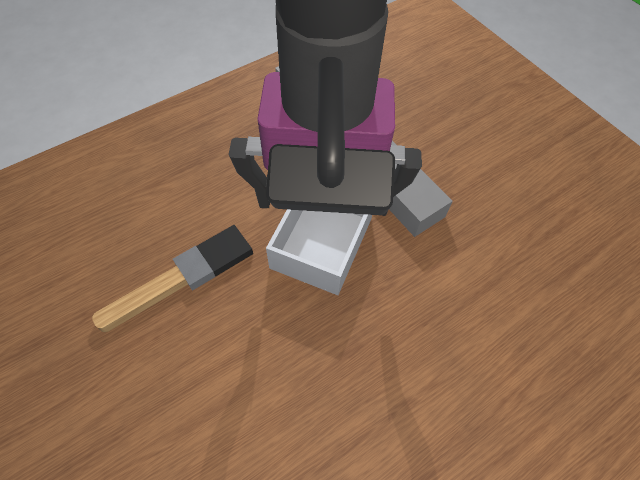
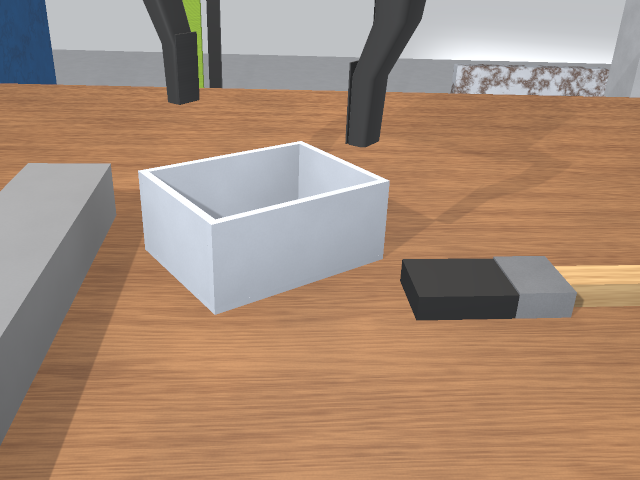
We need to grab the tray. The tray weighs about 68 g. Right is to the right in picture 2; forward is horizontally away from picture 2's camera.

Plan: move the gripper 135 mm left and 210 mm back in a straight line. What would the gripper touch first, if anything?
Nothing
